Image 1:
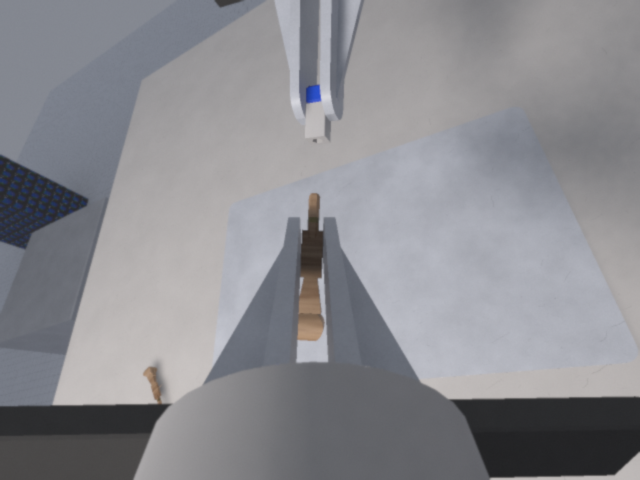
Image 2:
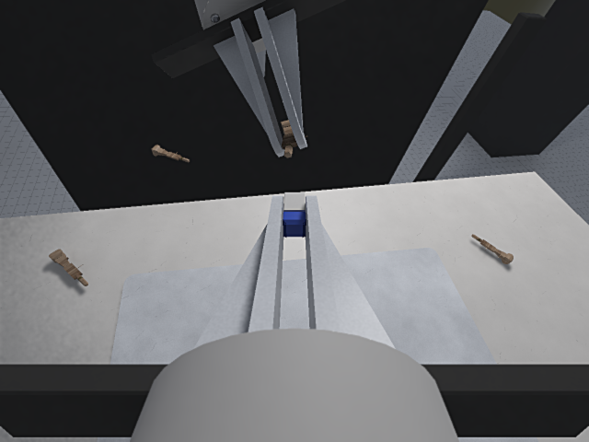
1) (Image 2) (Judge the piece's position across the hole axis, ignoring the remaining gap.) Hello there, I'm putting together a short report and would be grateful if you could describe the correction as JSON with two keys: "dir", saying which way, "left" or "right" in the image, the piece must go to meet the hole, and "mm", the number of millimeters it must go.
{"dir": "right", "mm": 4}
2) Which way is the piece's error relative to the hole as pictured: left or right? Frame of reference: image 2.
Left
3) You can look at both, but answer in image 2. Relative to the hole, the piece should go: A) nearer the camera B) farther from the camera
B
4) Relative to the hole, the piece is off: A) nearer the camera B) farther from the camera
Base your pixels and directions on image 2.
A
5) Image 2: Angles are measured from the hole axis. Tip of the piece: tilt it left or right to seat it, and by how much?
Right by 2.0°
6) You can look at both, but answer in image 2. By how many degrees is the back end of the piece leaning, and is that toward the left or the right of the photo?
2.0°, toward the right.
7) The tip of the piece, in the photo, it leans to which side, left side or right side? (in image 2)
left
